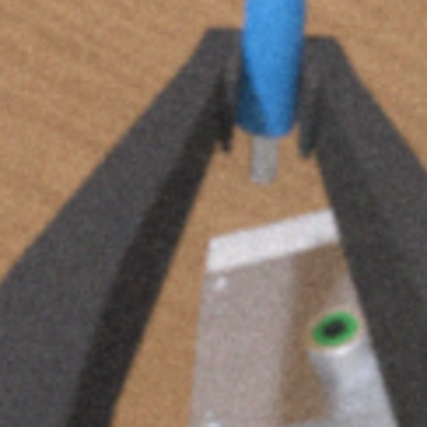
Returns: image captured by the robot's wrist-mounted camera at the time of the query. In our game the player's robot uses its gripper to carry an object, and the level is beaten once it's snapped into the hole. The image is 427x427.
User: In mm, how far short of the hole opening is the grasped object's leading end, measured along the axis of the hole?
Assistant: 38 mm
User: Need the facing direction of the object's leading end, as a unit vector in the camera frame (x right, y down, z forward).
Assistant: [-0.09, 0.95, 0.28]
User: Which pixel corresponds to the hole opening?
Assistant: x=334, y=329
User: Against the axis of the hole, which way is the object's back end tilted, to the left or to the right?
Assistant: right
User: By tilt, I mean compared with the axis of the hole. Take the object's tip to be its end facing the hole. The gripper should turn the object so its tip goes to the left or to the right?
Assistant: So the tip goes to the right.
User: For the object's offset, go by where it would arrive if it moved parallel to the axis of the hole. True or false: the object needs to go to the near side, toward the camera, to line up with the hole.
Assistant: True
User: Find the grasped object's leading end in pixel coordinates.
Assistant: x=260, y=179
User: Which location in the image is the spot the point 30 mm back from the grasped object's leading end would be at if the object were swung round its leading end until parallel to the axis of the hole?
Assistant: x=206, y=39
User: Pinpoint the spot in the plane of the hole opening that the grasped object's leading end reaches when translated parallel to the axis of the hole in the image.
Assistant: x=315, y=318
